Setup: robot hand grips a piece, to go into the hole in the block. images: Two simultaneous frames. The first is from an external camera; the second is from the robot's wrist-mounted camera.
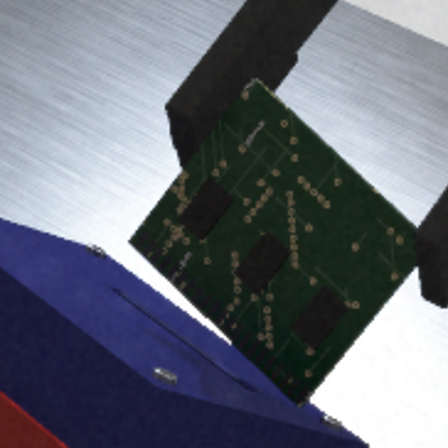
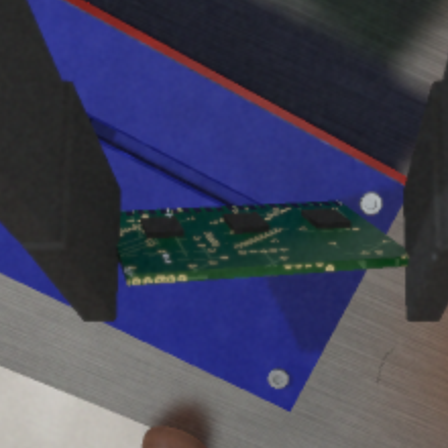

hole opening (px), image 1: (182, 338)
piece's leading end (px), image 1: (214, 324)
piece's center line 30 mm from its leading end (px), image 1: (315, 194)
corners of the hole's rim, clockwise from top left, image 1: (110, 287), (121, 291), (259, 392), (247, 389)
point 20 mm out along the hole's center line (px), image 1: (231, 236)
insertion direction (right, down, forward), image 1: [-0.44, 0.89, 0.13]
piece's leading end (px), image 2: (225, 210)
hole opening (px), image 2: (195, 181)
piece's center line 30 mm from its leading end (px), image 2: (264, 255)
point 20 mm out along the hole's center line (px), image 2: (183, 192)
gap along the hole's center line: 5.7 mm
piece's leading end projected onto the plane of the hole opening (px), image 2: (227, 206)
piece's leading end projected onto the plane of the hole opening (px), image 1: (199, 353)

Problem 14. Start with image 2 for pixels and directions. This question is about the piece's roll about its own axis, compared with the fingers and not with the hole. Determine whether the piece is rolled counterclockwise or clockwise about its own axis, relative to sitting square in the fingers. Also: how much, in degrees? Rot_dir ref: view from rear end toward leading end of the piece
clockwise, 1°

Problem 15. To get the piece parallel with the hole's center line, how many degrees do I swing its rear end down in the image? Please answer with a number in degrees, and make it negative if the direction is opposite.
-6

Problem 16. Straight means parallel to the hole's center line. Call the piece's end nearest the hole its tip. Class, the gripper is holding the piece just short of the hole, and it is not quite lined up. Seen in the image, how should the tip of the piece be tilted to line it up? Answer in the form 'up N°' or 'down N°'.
down 6°

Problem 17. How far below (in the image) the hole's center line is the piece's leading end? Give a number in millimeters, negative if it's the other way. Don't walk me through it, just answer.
4.6

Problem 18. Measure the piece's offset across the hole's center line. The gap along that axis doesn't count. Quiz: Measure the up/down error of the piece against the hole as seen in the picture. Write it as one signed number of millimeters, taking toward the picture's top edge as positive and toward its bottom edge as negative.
-4.6 mm

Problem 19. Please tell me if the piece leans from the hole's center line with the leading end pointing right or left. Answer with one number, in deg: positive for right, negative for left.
-15

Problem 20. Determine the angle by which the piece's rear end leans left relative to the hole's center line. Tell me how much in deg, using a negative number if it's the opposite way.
-15

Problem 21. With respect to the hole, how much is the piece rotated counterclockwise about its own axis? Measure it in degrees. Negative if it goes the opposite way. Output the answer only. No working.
27

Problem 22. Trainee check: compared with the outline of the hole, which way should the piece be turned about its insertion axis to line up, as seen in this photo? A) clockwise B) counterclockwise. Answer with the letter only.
A

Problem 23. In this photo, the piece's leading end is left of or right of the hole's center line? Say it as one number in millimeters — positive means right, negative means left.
5.9

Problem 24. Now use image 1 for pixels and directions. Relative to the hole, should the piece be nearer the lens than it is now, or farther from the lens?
Farther

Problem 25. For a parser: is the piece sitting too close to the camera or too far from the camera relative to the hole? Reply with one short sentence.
It is too close to the camera.
